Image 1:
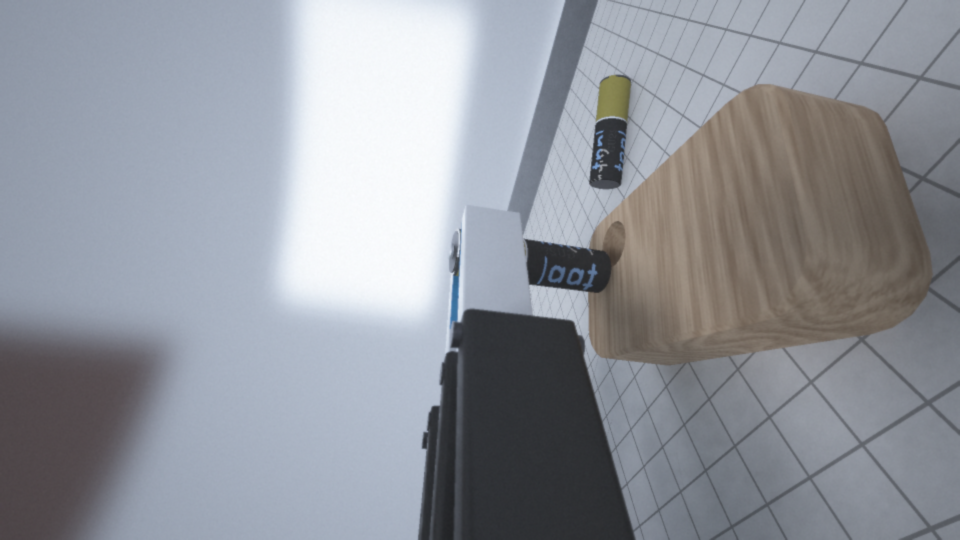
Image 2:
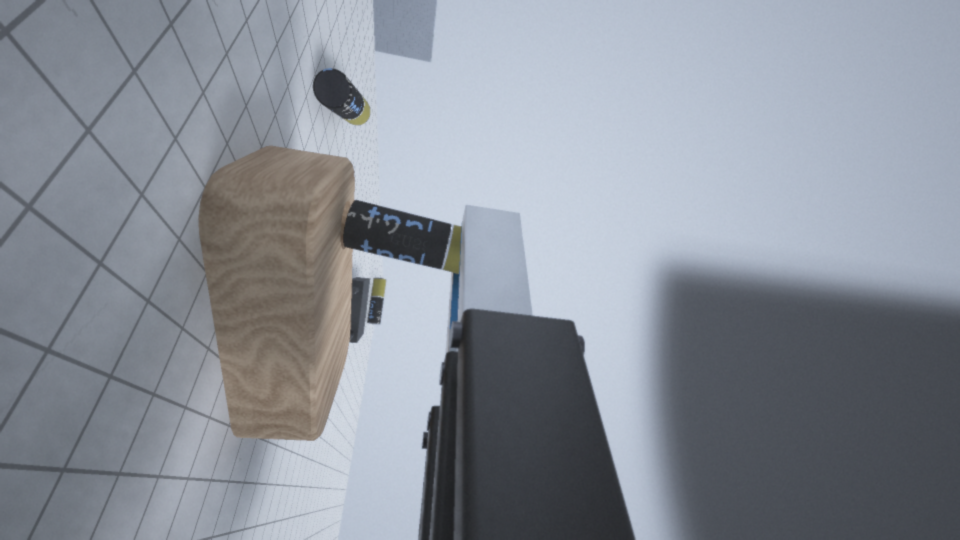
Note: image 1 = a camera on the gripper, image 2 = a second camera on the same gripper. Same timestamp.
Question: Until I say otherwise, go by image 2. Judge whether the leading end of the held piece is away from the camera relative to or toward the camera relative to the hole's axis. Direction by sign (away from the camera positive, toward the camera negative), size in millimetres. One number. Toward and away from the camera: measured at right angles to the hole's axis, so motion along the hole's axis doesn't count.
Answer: -9.7
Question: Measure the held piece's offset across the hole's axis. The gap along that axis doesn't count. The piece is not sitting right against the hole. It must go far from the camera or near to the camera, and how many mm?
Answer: Far from the camera, by 9.7 mm.
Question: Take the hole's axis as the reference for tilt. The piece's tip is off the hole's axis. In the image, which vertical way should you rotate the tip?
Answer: Down
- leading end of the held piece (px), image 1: [599, 271]
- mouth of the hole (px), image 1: [613, 244]
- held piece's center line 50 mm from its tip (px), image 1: [453, 251]
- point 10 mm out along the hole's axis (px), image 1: [584, 239]
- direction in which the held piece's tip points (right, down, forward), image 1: [0.96, 0.12, 0.25]
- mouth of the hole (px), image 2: [346, 225]
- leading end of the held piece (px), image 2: [349, 223]
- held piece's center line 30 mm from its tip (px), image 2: [449, 247]
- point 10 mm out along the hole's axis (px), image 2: [378, 229]
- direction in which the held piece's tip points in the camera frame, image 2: [-0.96, -0.23, -0.15]
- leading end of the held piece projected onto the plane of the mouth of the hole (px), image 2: [340, 221]
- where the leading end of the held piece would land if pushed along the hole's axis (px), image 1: [607, 273]
